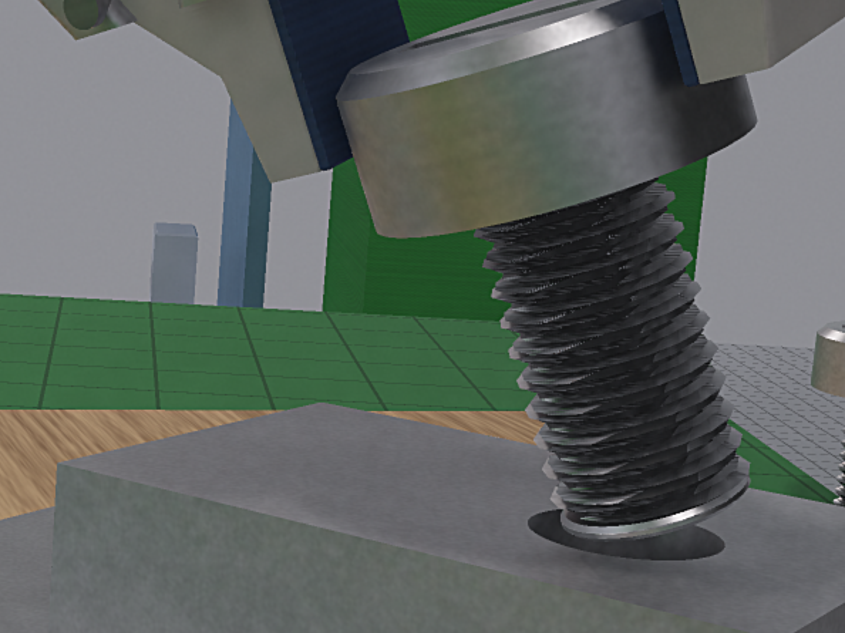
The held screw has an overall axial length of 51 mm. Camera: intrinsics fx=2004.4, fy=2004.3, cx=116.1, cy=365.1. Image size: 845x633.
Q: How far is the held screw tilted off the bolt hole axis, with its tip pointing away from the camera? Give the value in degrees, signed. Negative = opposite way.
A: 6.5
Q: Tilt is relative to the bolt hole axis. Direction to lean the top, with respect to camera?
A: Away from the camera.
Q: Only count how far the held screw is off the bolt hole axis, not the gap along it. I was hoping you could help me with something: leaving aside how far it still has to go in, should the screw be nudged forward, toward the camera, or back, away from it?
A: back
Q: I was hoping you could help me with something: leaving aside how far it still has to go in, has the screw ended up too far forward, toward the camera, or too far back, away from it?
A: forward
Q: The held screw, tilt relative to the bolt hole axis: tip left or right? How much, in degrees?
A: Right, 20.4°
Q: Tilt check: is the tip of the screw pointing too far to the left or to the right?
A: right
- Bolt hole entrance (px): (625, 533)
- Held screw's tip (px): (656, 505)
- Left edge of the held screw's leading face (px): (568, 523)
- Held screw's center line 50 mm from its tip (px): (521, 32)
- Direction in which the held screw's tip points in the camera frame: [0.31, 0.93, 0.18]
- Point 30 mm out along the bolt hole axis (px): (654, 253)
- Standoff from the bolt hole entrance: 5 mm
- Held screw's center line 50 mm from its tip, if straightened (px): (710, 7)
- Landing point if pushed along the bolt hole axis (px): (650, 554)
